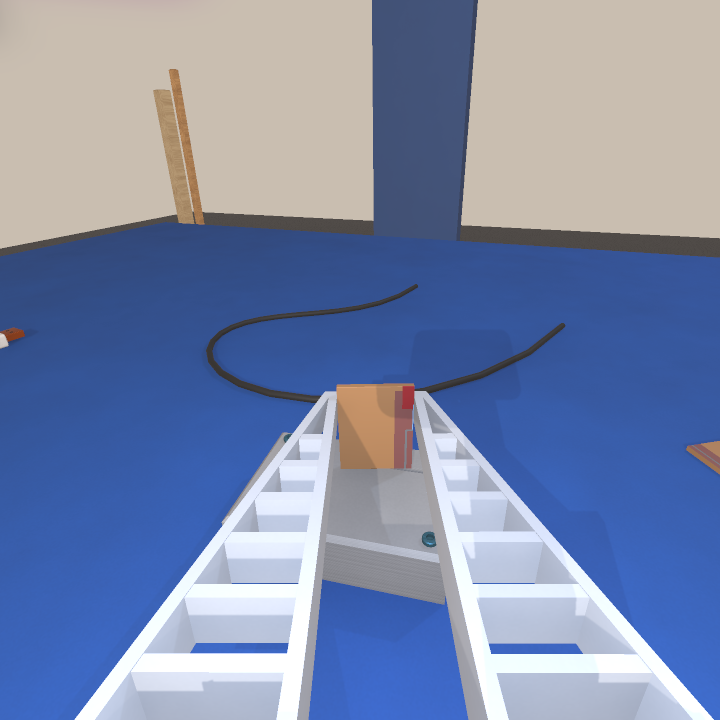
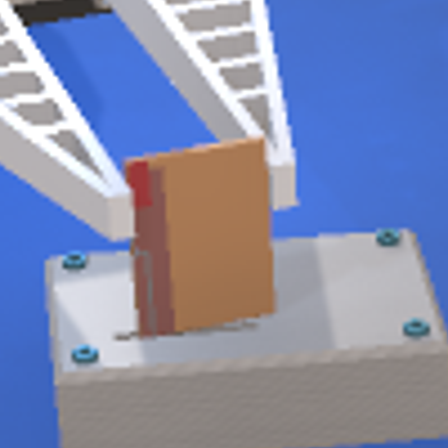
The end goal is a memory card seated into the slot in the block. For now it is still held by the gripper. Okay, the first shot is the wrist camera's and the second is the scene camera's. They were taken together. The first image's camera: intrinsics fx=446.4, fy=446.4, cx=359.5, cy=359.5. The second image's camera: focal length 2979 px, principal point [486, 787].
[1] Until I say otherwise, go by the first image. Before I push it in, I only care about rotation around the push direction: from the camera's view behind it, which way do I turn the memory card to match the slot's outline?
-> Clockwise
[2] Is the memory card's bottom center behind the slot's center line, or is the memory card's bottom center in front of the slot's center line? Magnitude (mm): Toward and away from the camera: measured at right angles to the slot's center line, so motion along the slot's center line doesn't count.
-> 0.8 mm in front
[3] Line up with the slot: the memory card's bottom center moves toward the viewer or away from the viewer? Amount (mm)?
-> 0.8 mm away
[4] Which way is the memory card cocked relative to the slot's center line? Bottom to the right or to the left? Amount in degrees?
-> 0°
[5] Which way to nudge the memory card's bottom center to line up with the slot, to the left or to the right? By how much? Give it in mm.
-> 4.0 mm right
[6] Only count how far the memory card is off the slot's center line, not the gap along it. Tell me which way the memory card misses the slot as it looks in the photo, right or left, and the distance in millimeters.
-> Left, 4.0 millimeters
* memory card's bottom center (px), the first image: [376, 467]
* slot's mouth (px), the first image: [387, 466]
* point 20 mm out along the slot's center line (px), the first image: [388, 416]
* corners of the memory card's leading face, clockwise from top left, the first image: [340, 465], [410, 464], [411, 468], [340, 469]
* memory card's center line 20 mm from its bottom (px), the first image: [375, 417]
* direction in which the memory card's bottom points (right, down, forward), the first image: [0.02, 0.90, 0.44]
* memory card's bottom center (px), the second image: [207, 324]
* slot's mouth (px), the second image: [185, 331]
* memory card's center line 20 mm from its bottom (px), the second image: [199, 216]
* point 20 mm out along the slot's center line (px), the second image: [177, 223]
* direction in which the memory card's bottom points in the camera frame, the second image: [0.01, 0.81, 0.59]
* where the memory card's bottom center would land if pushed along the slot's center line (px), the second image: [207, 325]
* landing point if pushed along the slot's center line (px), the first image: [376, 467]
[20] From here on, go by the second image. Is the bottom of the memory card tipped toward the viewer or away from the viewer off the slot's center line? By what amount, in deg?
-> 0°
